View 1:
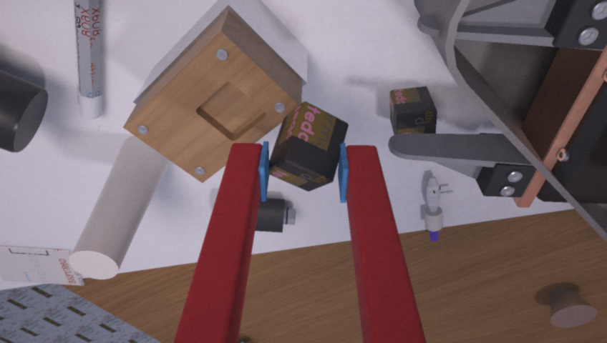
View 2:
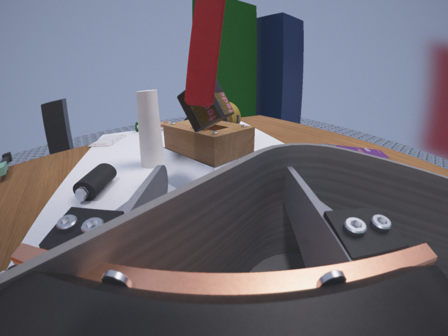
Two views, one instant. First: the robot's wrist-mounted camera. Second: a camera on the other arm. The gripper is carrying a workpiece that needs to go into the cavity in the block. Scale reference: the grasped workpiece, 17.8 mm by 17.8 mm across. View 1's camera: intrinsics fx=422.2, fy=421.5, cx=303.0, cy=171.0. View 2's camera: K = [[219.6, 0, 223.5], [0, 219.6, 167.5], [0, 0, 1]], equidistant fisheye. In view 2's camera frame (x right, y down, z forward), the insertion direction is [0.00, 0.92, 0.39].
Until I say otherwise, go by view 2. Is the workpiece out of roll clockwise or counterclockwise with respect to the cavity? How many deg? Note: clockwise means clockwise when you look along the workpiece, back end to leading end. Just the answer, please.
18° counterclockwise
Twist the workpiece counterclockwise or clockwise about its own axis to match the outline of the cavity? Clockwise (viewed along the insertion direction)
clockwise
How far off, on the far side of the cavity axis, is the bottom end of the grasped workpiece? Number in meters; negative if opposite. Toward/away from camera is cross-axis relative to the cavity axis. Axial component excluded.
-0.0309
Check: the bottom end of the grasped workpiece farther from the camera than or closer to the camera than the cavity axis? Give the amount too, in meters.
0.0309 m closer
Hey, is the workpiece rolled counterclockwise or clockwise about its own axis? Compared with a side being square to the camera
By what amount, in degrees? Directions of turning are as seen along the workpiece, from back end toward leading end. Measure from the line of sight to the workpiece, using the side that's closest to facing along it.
31° clockwise
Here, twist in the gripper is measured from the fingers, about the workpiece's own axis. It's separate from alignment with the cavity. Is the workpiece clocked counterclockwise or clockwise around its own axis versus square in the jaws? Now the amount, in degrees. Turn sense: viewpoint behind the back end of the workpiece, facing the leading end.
26° clockwise
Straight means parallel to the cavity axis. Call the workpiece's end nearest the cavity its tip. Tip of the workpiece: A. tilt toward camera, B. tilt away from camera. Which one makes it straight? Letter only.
B
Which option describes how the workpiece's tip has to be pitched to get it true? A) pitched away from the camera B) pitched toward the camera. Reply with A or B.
A
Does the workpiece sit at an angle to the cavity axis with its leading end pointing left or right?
right
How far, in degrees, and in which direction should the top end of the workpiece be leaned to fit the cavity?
26° to the right
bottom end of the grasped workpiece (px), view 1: [315, 120]
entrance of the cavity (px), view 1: [231, 113]
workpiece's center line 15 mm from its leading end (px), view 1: [303, 158]
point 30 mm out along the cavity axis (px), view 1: [217, 165]
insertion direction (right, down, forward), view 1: [0.01, -0.66, 0.75]
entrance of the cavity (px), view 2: [209, 127]
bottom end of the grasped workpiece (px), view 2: [215, 122]
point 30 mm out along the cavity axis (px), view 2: [208, 83]
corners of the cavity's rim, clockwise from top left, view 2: [189, 127], [210, 123], [229, 127], [208, 132]
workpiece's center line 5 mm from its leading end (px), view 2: [211, 114]
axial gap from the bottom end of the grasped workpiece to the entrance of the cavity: 0.0094 m
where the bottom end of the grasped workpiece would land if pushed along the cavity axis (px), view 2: [215, 139]
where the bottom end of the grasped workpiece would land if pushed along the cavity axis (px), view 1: [315, 105]
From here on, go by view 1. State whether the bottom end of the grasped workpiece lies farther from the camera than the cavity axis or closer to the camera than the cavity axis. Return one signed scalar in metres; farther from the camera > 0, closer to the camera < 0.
-0.0080
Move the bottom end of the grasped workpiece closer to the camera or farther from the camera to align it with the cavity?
farther
